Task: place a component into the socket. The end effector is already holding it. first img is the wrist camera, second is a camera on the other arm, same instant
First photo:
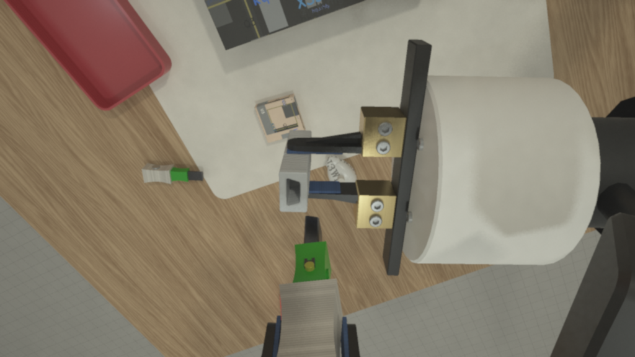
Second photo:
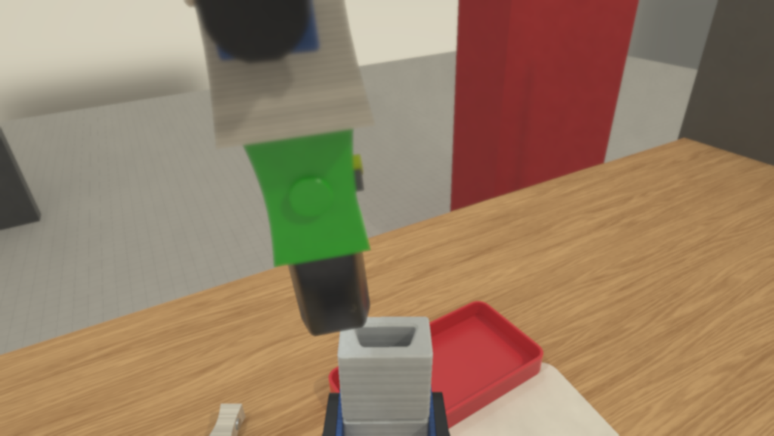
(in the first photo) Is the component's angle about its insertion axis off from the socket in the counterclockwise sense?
Yes.

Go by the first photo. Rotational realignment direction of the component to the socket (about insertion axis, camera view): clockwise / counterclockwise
clockwise

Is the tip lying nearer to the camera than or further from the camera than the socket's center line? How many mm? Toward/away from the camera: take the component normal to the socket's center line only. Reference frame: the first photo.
further, 7.1 mm

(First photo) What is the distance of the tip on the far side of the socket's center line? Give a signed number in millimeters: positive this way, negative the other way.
+7.1

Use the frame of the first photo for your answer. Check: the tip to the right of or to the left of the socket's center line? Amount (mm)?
right, 9.2 mm

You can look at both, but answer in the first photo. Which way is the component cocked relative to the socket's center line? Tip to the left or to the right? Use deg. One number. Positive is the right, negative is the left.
-1

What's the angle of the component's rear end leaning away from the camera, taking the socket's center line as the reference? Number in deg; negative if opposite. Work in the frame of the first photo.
+5

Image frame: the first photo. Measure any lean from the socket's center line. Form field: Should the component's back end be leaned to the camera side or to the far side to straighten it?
The back end should be leaned 5° to the camera side.
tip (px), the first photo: (314, 226)
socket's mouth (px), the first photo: (293, 193)
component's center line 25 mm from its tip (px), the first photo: (313, 276)
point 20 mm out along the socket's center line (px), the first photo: (288, 221)
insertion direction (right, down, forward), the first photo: [0.02, -0.45, 0.89]
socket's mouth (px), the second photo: (385, 334)
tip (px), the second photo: (337, 321)
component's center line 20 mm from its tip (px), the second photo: (317, 218)
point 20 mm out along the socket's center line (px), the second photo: (384, 248)
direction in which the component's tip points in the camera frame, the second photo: [0.09, 0.85, 0.52]
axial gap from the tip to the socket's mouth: 11.4 mm
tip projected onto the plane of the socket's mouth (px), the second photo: (341, 370)
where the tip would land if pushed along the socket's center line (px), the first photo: (314, 210)

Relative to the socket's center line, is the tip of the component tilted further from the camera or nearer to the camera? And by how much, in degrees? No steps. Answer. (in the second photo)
further, 1°
